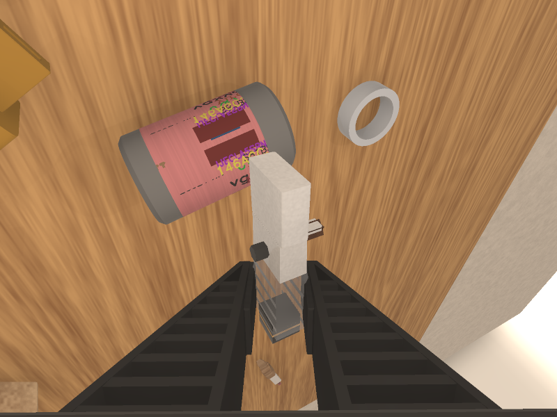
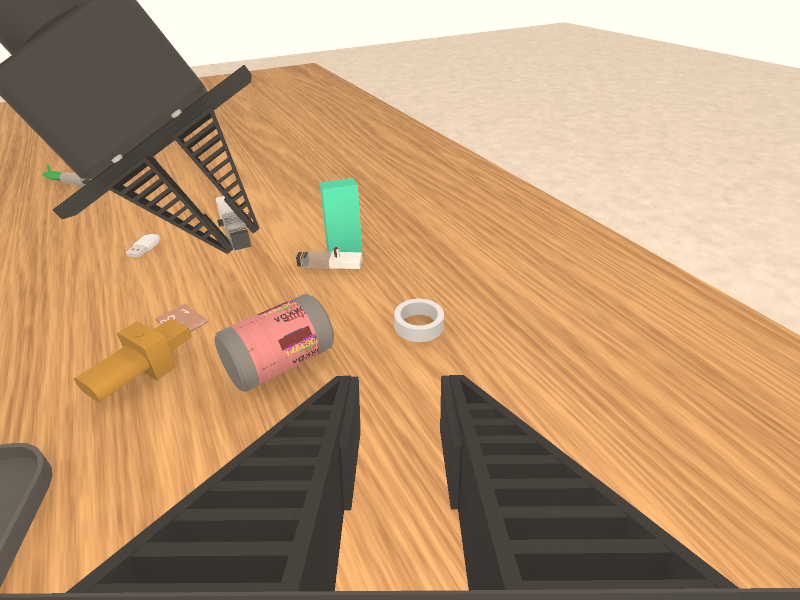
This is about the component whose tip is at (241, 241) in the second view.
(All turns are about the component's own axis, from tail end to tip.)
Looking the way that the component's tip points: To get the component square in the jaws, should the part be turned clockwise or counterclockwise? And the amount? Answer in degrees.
27 deg clockwise

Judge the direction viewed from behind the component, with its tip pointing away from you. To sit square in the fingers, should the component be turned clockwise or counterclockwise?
clockwise

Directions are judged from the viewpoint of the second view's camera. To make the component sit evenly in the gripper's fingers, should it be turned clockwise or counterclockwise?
counterclockwise
